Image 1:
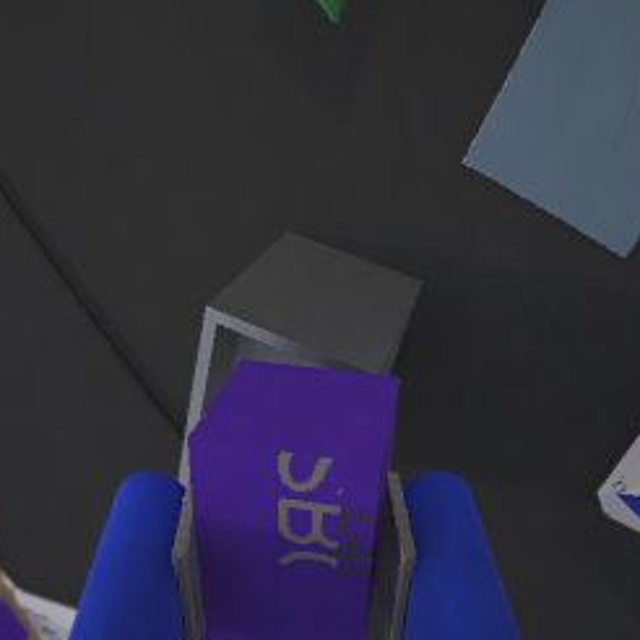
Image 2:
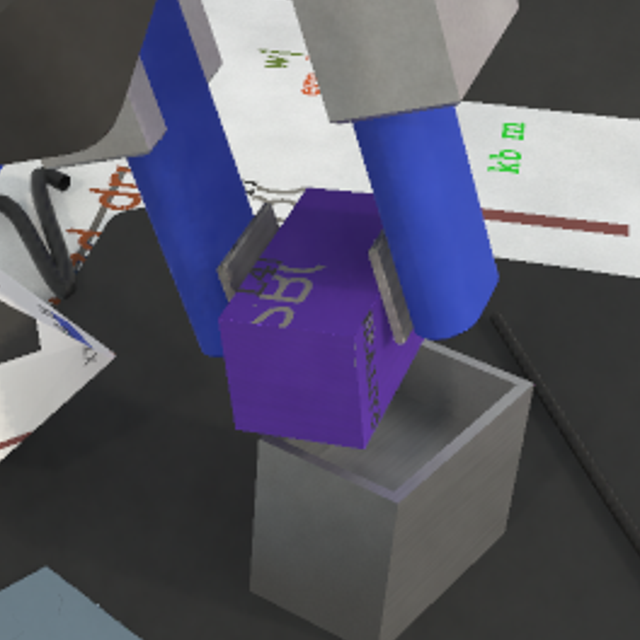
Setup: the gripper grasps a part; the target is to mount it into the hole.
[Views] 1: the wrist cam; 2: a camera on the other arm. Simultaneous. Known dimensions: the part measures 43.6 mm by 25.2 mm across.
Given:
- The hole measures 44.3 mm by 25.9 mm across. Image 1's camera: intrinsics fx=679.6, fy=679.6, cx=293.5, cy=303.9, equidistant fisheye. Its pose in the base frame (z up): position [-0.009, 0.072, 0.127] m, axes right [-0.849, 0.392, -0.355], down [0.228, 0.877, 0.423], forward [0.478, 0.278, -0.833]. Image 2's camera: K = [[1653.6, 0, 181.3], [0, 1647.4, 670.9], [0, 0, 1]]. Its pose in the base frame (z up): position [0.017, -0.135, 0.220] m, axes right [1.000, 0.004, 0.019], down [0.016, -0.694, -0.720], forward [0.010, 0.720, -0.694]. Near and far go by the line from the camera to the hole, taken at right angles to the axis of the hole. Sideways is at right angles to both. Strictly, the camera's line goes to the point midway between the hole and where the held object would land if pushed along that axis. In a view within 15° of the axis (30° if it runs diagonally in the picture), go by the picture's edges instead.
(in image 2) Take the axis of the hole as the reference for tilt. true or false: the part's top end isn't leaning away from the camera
true
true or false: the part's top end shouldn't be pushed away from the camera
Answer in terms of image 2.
false
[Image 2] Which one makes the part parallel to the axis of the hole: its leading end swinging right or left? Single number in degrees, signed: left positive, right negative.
9
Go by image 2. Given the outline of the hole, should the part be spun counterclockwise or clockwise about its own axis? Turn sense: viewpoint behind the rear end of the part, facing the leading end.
clockwise
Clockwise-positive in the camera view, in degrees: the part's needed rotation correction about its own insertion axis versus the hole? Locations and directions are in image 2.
14°
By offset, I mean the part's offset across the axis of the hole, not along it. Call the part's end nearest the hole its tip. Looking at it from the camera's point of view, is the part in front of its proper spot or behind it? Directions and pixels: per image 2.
behind
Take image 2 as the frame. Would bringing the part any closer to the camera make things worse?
No
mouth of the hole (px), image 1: (261, 446)
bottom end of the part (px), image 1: (315, 481)
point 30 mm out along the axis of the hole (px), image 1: (185, 558)
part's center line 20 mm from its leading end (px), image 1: (287, 556)
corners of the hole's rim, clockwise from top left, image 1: (216, 323), (358, 381), (299, 547), (186, 495)
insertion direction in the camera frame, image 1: [0.36, -0.42, 0.83]
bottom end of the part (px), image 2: (340, 368)
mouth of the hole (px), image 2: (399, 410)
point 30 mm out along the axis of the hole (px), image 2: (418, 271)
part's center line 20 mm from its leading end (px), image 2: (331, 279)
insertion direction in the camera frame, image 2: [-0.02, 0.72, 0.69]
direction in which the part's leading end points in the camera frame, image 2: [0.15, 0.68, 0.72]
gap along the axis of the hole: 6.0 mm
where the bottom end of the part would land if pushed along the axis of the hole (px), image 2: (337, 395)
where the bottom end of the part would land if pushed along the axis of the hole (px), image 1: (326, 460)
